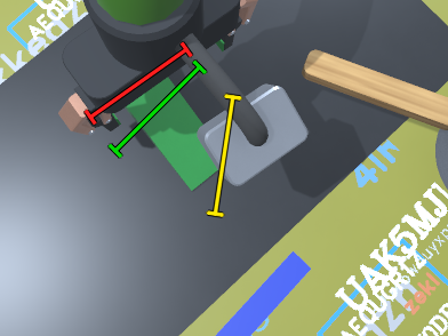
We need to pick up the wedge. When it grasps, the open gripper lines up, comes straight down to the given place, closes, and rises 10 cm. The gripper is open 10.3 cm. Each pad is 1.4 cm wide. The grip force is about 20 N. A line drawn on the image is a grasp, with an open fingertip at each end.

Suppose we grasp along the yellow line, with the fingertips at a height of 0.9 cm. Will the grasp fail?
Yes.
